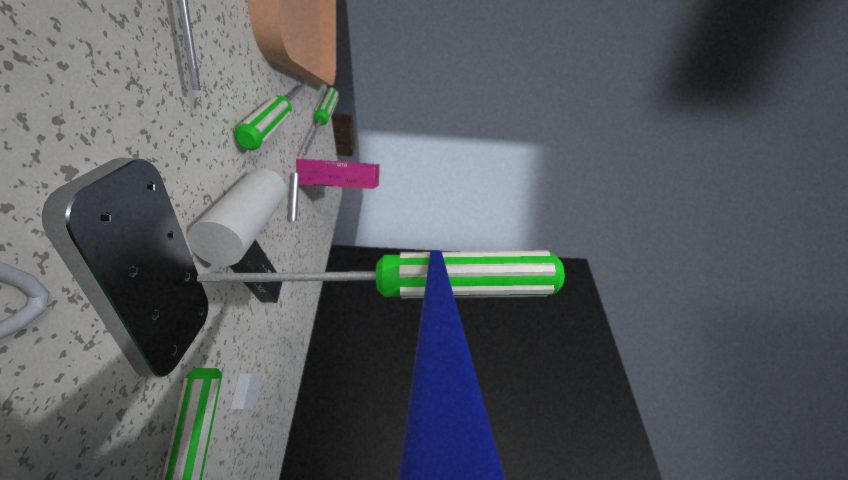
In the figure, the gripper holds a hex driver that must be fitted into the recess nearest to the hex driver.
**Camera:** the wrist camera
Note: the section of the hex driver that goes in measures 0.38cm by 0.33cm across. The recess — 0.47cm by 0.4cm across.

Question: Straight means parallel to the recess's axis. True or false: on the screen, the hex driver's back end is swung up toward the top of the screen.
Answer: True
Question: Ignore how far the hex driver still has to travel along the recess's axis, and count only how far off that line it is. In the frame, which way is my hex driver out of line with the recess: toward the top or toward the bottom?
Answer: bottom
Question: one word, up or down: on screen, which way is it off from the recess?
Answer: down
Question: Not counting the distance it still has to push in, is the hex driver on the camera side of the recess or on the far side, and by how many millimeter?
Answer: On the far side, 3.7 mm.
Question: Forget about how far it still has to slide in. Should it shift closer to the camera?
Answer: Yes
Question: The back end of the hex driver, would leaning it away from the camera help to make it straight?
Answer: Yes
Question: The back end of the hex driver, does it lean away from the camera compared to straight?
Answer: No
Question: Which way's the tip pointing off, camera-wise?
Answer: Away from the camera.
